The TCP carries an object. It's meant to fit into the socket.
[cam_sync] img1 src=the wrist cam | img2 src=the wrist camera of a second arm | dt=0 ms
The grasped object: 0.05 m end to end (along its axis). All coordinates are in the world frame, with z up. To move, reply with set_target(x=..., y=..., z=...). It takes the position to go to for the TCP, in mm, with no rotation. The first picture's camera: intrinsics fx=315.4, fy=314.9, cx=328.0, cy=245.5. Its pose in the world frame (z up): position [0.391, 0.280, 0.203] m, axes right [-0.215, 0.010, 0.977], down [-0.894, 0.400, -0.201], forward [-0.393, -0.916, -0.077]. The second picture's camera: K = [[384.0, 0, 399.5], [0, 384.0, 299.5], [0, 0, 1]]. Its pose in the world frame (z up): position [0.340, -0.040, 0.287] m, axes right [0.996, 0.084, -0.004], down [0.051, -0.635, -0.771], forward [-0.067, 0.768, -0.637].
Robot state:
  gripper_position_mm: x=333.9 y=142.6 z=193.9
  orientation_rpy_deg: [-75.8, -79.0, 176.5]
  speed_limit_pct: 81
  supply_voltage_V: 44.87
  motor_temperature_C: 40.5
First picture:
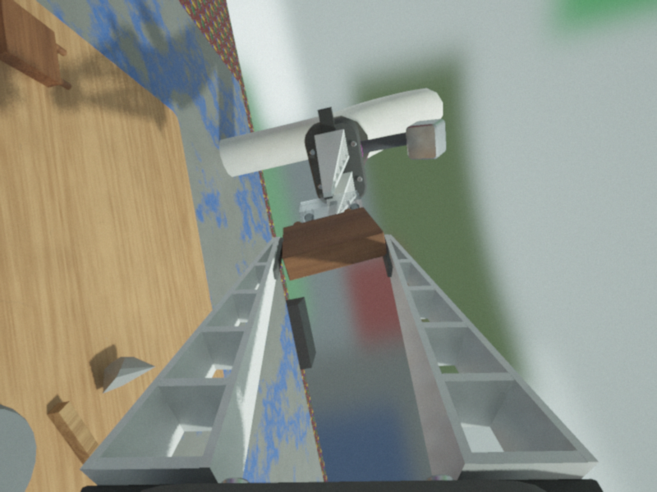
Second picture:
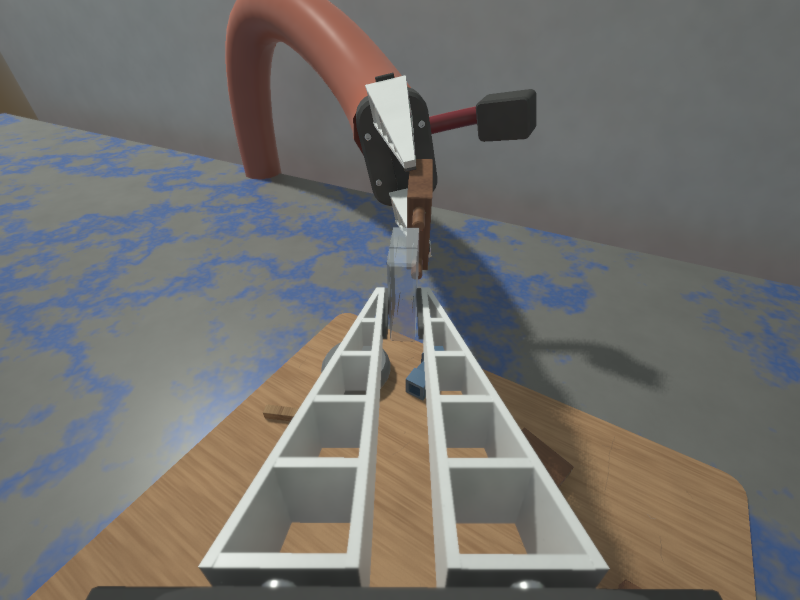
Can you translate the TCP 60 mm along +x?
set_target(x=393.9, y=142.6, z=193.9)
